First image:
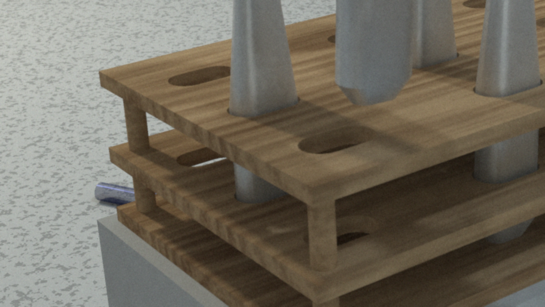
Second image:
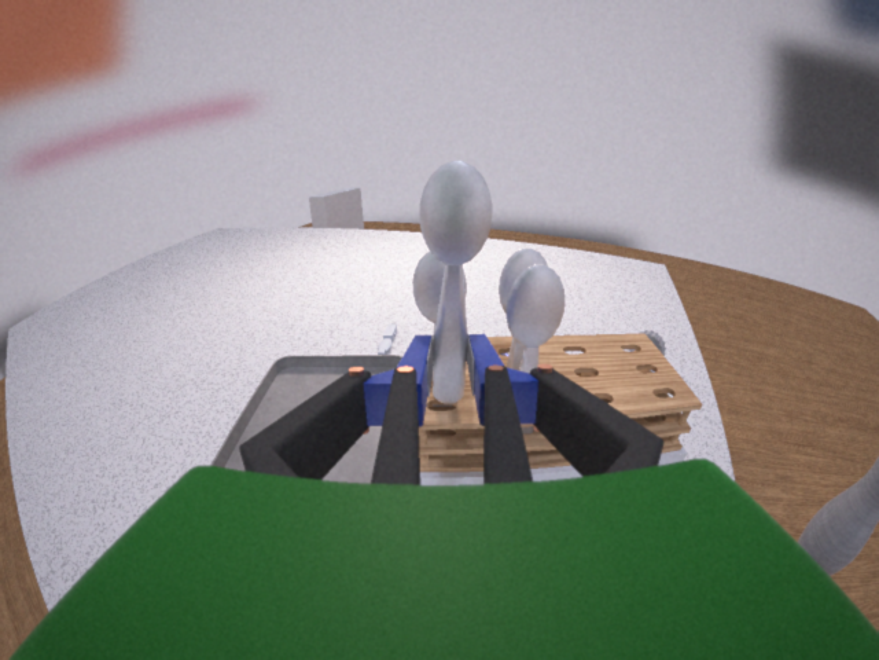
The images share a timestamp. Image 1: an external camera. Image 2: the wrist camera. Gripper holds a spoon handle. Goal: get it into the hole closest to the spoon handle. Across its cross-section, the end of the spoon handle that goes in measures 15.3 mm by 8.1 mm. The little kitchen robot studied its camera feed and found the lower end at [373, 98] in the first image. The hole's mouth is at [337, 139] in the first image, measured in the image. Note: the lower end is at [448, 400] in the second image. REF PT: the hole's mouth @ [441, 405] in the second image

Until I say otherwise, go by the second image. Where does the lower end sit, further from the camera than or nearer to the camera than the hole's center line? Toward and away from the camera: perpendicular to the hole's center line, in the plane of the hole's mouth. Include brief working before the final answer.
The second image: lower end at [448, 400], hole at [441, 405]
The first image: lower end at [373, 98], hole at [337, 139]
Let g be the gap along the axis, d the offset away from the second image's camera, and s the offset to the right in the second image
s ≈ 3.3 mm
In the second image it looks 2.4 mm out along the axis: 0.76 g + 0.65 d - 0.01 s = 2.4
In the first image it looks 6.8 mm across the axis (right is positive): -0.6 d + 0.8 s = 6.8
Solving: g = 9.1 mm, d = -6.9 mm
So: Nearer
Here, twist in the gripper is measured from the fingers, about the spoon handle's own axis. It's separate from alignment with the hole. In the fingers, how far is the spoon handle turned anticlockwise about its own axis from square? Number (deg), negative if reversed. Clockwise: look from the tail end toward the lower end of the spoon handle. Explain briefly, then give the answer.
Across its lower end, its midline runs from [439, 399] to [457, 400]
Square in the fingers, that would run from [439, 399] to [457, 400]
So it's rolled about 0°
So: 0
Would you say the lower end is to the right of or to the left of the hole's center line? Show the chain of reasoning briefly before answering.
Lower end at [448, 400], hole at [441, 405]
Gap along the axis ≈ 9.0 mm
Pushed straight in, it lands at [448, 413]
Its miss has a component of 6.4 px to the right
Scale that way ≈ 1.92 px/mm
Offset = 6.4 / 1.92 = 3.3 mm
So: Right
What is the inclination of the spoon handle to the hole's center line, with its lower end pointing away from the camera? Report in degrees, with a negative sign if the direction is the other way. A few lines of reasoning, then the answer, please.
If it were straight, the spoon handle would be seen about 50° from end-on
It's seen about 49° from end-on
Its tail end leans 50 - 49 = 1° nearer to the camera, so its lower end points further from the camera
So: +1
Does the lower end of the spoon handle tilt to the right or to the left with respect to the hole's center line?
Left
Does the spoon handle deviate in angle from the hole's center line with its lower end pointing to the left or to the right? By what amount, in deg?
Left, 3°
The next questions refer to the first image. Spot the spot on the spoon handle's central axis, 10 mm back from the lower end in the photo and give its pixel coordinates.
[374, 45]
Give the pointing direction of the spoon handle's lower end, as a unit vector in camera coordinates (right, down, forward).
[0.01, 0.93, 0.37]
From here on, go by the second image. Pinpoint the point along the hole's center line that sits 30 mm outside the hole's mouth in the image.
[440, 357]
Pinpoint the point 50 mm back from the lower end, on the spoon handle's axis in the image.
[452, 309]
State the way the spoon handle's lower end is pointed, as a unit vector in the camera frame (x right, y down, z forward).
[-0.02, 0.87, 0.50]
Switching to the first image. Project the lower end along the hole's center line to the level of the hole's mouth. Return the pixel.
[374, 144]
